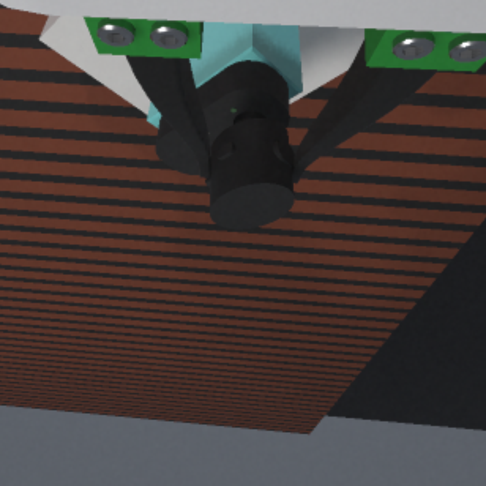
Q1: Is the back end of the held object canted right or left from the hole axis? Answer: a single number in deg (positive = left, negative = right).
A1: -2
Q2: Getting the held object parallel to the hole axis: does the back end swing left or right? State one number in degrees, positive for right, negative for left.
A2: -2
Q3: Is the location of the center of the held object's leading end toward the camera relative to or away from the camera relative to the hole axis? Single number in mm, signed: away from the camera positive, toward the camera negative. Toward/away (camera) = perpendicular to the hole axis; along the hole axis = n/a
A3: -4.9
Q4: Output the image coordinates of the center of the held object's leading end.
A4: (248, 128)
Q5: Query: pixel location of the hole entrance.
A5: (250, 122)
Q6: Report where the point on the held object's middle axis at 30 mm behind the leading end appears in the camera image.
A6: (250, 199)
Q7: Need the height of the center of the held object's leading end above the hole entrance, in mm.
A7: 7.2 mm
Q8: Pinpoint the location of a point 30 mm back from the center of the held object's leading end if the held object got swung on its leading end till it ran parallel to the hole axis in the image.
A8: (246, 199)
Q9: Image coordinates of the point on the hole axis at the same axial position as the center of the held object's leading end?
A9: (250, 137)
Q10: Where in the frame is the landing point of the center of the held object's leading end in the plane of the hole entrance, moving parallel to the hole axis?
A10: (248, 113)
